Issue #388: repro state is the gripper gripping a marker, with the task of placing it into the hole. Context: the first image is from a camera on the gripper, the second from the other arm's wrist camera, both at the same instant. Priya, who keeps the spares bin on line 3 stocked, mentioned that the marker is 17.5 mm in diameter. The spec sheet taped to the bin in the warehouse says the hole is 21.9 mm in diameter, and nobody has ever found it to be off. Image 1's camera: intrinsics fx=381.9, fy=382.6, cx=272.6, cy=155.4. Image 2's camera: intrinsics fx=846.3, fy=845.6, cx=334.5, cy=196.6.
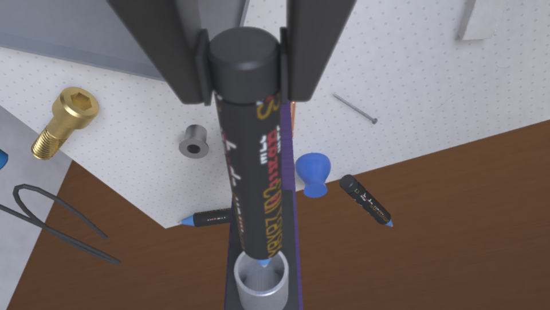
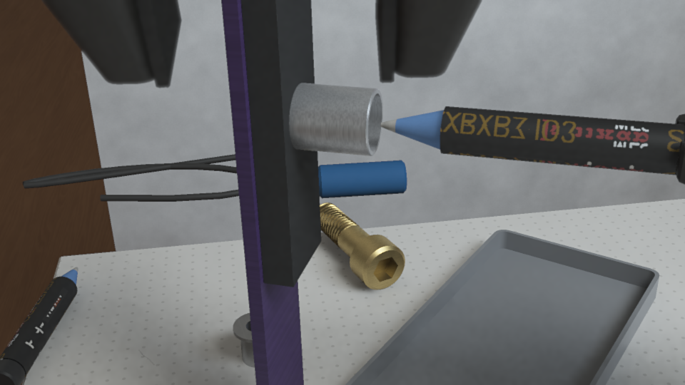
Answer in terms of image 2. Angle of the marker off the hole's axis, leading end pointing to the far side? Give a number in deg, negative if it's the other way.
-0.2
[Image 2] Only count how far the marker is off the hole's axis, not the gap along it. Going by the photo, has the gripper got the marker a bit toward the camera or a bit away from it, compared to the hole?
A bit toward the camera, 1.4 mm.
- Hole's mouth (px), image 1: (261, 268)
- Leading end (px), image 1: (264, 265)
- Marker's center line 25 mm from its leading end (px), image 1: (261, 238)
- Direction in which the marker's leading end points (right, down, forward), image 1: [0.03, 0.66, 0.75]
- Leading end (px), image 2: (381, 124)
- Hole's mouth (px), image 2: (375, 122)
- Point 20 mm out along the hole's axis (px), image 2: (427, 126)
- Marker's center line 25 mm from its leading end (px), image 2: (447, 130)
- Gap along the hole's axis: 2.7 mm
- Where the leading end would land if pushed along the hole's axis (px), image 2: (374, 124)
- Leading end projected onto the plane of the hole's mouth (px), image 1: (264, 268)
